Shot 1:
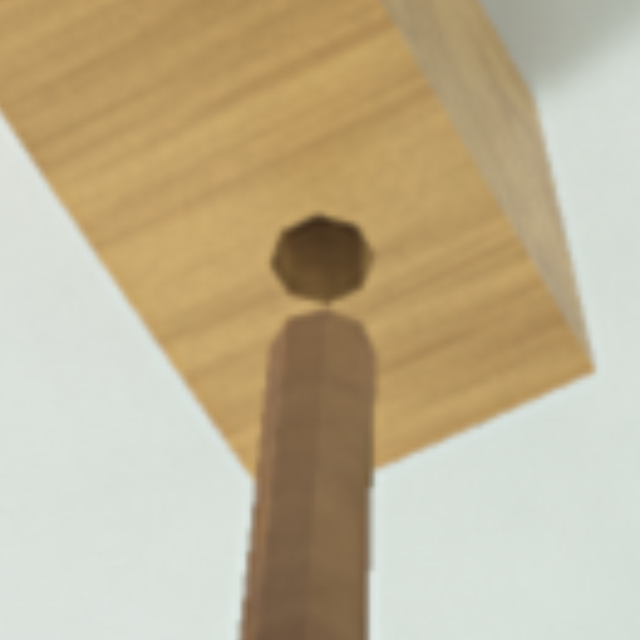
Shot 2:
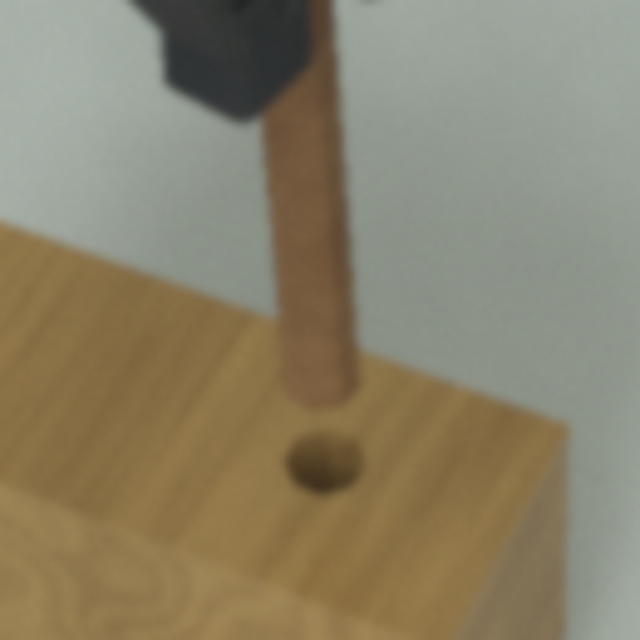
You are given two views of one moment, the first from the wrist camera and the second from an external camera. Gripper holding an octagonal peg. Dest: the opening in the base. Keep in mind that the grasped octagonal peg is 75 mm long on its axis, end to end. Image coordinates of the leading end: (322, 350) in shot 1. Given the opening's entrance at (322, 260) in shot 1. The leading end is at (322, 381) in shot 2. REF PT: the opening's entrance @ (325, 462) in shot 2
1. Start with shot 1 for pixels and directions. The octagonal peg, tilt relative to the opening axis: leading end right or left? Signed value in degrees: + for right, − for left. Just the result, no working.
3
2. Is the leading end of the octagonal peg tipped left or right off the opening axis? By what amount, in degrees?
Right, 3°
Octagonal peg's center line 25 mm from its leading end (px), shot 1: (306, 598)
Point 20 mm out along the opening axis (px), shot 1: (324, 420)
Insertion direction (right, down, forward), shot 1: [0.00, -0.34, 0.94]
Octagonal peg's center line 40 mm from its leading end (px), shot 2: (299, 91)
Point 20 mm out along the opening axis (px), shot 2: (319, 320)
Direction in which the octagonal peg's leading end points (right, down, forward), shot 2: [0.00, 0.73, 0.69]
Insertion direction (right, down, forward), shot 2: [-0.02, 0.76, 0.65]
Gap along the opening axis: 12 mm
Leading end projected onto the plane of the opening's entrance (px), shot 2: (325, 463)
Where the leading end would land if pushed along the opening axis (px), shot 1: (321, 260)
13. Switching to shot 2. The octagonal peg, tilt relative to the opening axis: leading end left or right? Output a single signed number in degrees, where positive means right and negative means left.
1
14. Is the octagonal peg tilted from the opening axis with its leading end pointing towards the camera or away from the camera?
Away
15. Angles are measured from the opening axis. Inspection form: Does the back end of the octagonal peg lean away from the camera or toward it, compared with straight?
The back end leans 3° toward the camera.
